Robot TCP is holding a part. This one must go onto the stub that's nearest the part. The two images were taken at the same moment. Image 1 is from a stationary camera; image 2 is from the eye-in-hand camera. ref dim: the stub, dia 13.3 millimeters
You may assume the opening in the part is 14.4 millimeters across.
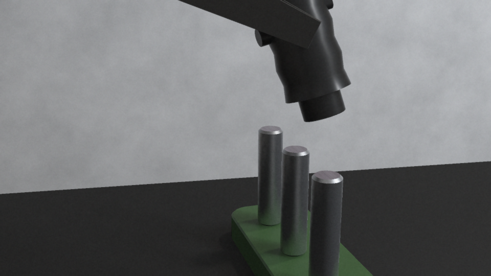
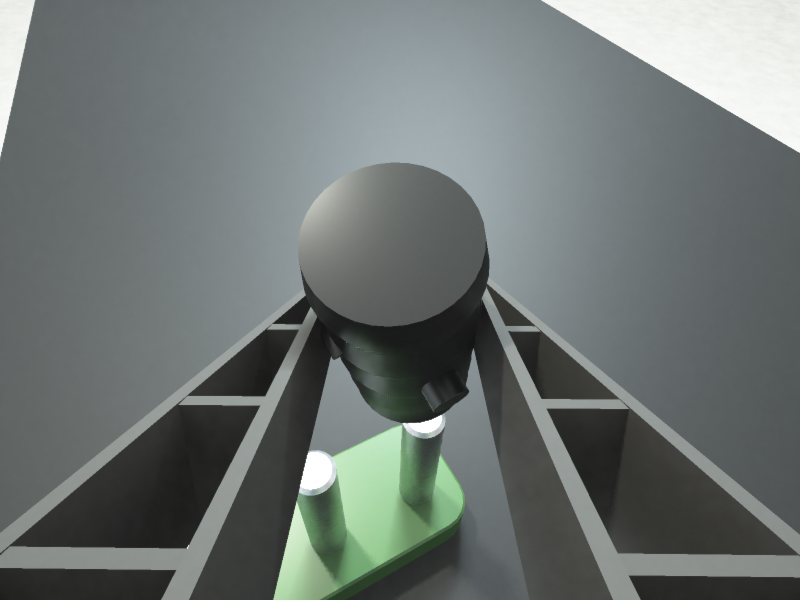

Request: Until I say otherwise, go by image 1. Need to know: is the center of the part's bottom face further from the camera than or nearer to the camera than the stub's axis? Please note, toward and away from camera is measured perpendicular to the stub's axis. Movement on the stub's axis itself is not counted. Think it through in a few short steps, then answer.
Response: Image 1: bottom at (324, 115), stub at (327, 174)
Image 2: bottom at (412, 376), stub at (424, 416)
Let g be the gap along the axis, d the offset away from image 1's camera, and s the offset to the right in image 1
s ≈ -2.1 mm
In image 1 it looks 24.8 mm out along the axis: 0.94 g + 0.35 d = 24.8
In image 2 it looks -4.1 mm across the axis (right is positive): -0.98 d - 0.19 s = -4.1
Solving: g = 24.7 mm, d = 4.6 mm
Answer: Further

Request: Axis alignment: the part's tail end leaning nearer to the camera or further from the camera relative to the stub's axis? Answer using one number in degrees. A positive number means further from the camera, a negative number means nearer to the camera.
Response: 6

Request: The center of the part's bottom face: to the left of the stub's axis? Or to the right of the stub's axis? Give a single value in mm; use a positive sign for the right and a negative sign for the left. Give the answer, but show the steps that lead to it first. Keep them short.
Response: Bottom at (324, 115), stub at (327, 174)
Gap along the axis ≈ 24.8 mm
Pushed straight on, it lands at (322, 171)
Its miss has a component of 5.0 px to the left
Scale that way ≈ 2.36 px/mm
Offset = 5.0 / 2.36 = 2.1 mm
Answer: -2.1

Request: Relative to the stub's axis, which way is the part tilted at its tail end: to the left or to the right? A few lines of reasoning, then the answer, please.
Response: Bottom at (324, 115)
20 mm back along its center line: (311, 69)
If it were straight, that would be at (326, 68)
The difference has a component of 15.5 px to the left
At about 2.44 px/mm, that's 15.5 / 2.44 = 6.4 mm
Its tail end leans asin(6.4 / 20) = 19° that way, so its bottom points to the right
Answer: Left
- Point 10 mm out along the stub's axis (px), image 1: (328, 152)
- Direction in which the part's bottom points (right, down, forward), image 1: [0.30, 0.94, 0.14]
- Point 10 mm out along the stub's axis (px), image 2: (425, 398)
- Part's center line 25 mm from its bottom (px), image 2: (408, 346)
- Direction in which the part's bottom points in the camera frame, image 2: [0.06, 0.40, 0.91]
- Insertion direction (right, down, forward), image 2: [-0.02, 0.68, 0.73]
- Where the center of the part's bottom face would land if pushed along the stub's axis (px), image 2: (409, 423)

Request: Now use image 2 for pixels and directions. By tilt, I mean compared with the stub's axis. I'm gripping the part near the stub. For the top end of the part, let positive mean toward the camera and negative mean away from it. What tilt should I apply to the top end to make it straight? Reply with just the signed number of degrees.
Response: -19

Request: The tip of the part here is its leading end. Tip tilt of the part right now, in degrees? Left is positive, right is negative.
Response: -3°
